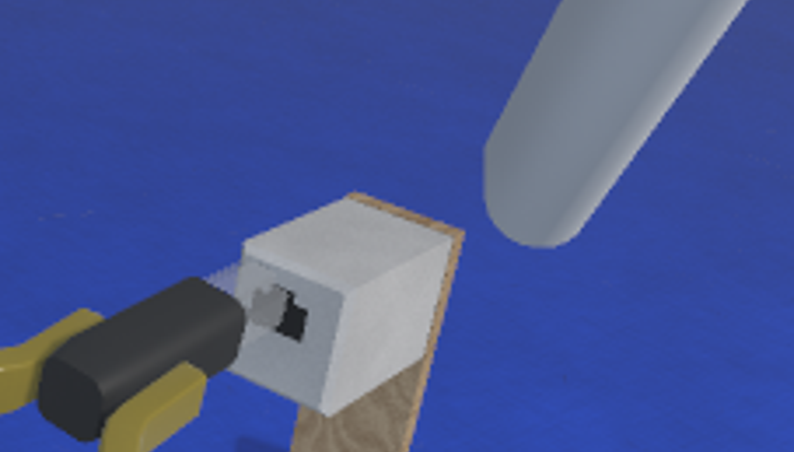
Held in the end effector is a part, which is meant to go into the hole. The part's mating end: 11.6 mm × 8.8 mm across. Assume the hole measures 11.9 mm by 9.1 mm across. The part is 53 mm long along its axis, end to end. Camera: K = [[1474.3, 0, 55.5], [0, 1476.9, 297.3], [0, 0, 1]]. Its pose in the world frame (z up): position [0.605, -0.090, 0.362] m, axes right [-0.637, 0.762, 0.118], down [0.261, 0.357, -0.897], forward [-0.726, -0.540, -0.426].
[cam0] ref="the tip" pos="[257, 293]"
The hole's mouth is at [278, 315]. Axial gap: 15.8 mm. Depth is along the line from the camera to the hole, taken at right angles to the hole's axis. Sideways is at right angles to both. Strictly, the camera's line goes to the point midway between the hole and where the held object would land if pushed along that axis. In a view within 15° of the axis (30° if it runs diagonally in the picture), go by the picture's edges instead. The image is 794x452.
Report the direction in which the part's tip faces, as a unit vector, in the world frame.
[-1.00, 0.00, 0.05]
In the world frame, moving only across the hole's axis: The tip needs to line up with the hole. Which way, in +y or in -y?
-y
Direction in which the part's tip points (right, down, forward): [0.64, -0.31, 0.71]
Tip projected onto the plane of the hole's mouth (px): [304, 271]
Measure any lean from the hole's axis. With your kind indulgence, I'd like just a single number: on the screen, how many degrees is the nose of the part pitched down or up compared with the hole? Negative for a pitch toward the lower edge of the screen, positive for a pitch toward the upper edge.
+2°
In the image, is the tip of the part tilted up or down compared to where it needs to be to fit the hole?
up
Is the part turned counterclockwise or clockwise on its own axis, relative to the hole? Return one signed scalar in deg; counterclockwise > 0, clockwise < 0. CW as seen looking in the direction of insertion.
-6
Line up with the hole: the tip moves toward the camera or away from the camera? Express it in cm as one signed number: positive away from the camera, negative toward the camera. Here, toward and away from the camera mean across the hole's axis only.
0.97
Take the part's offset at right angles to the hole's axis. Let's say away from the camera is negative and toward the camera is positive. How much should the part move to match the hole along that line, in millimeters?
-9.7 mm
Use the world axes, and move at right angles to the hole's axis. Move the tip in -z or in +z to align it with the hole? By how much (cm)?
1.04 cm -z
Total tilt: 3 deg
